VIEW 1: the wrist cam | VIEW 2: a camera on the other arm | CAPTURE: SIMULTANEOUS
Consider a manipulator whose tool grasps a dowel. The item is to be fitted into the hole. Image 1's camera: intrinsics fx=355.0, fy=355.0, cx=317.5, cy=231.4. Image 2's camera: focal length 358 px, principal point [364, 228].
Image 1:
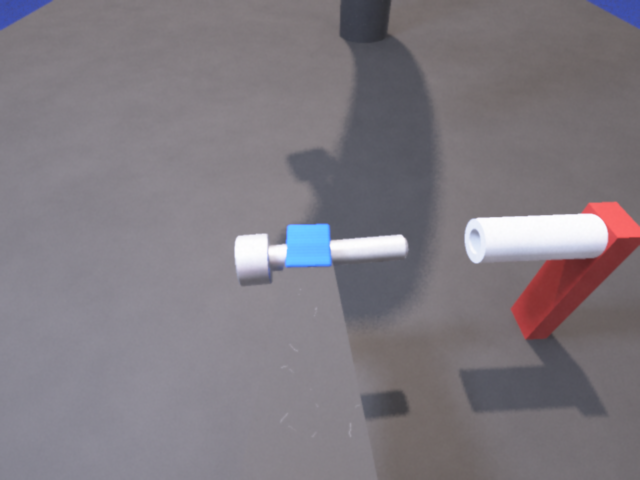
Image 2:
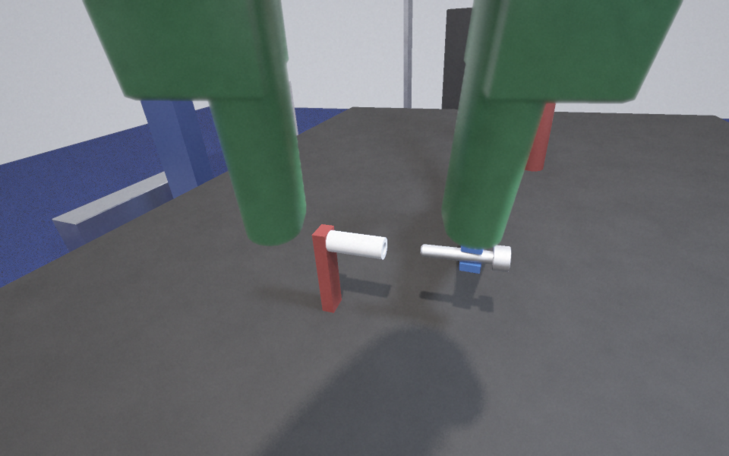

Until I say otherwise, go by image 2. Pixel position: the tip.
[421, 250]
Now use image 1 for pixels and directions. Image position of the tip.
[405, 247]
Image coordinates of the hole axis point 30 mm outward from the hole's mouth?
[410, 243]
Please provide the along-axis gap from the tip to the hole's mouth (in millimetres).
33.2 mm
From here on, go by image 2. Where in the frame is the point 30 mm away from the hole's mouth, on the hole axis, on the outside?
[416, 253]
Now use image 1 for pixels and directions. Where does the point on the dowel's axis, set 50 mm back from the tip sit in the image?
[293, 256]
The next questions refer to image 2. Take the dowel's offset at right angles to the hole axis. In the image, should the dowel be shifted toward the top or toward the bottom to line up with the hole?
Toward the bottom
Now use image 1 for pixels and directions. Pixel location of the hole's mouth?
[474, 240]
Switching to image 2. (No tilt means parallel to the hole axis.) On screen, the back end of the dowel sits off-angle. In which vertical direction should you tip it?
Down
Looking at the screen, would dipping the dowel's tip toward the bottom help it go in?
No
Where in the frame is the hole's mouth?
[384, 248]
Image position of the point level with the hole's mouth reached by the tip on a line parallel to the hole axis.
[385, 245]
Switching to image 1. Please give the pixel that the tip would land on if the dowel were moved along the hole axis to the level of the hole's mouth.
[478, 244]
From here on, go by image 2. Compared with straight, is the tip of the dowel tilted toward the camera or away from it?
The tip is tilted 3° toward the camera.
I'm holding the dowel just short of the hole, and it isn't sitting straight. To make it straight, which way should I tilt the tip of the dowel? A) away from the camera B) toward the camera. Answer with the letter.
A
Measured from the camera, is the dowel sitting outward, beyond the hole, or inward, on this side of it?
Outward
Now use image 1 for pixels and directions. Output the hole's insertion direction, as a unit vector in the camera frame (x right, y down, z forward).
[1.00, -0.04, 0.03]
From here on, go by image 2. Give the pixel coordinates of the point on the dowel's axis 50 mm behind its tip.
[479, 256]
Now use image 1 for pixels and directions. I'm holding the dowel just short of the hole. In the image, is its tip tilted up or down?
Up
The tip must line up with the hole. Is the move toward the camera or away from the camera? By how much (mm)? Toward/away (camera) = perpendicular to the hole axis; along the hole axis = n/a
away, 3.3 mm
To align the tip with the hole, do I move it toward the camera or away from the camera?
away
